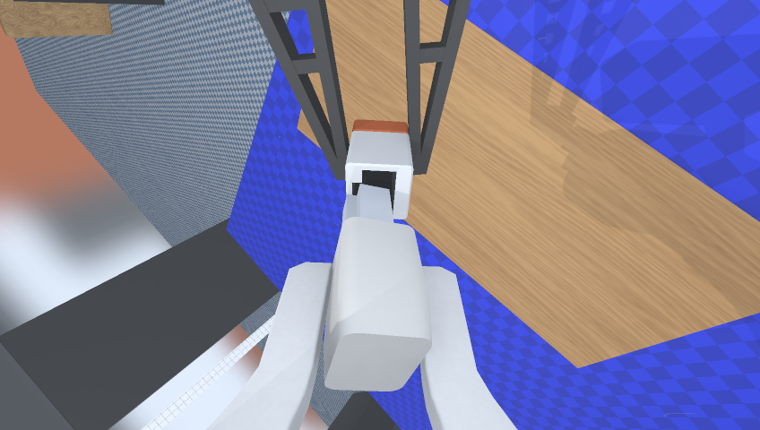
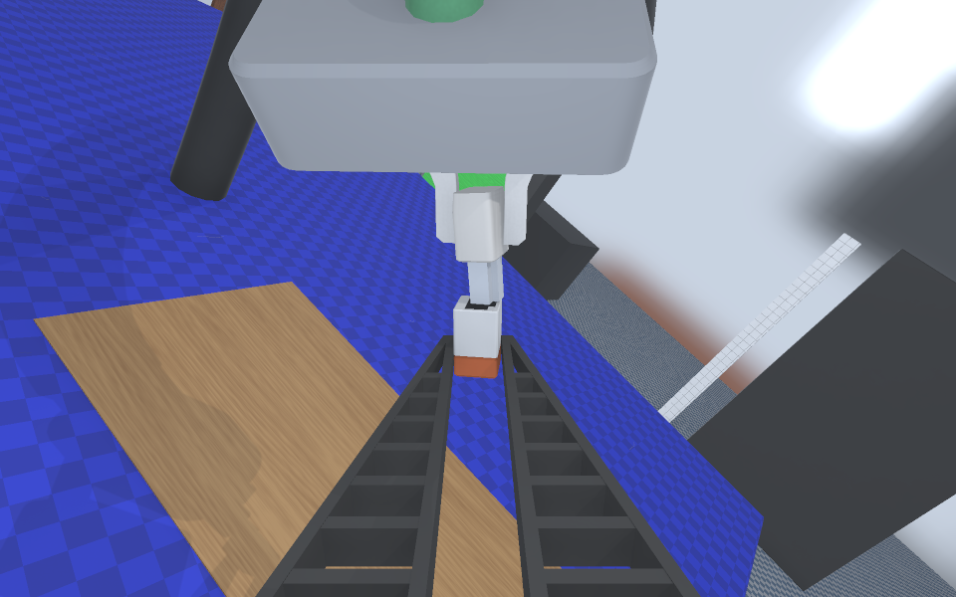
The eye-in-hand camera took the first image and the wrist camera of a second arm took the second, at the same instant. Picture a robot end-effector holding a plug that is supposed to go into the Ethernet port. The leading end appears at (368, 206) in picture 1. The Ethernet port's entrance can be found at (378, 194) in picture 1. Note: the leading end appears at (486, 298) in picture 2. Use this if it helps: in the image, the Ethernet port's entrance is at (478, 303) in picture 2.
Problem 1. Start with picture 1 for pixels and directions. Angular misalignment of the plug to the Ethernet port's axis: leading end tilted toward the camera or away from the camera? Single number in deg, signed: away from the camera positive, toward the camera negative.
+2

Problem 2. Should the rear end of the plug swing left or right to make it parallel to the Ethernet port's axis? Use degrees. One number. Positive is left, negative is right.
+4

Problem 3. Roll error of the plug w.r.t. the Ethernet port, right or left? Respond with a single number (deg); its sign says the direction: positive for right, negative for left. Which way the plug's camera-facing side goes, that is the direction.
+13

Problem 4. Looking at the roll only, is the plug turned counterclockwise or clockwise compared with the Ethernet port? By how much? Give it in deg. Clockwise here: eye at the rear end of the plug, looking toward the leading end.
13 deg clockwise

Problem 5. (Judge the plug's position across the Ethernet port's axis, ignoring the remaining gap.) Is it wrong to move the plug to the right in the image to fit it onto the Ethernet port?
No

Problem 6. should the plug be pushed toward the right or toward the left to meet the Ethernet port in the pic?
toward the right

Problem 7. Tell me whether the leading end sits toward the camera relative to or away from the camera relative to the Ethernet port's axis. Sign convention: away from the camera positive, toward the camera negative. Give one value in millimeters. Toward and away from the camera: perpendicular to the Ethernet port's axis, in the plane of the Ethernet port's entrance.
+3

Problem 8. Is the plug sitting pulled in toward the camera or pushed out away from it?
Pushed out away from the camera, 3 mm.
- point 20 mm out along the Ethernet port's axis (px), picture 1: (376, 262)
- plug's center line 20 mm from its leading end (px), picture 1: (371, 273)
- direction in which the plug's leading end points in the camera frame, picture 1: [-0.07, -0.63, 0.77]
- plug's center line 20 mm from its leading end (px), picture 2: (482, 240)
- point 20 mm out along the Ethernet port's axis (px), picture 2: (478, 243)
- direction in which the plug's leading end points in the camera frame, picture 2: [0.07, 0.95, 0.31]
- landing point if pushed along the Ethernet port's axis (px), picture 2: (486, 300)
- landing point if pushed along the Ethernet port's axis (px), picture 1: (368, 204)
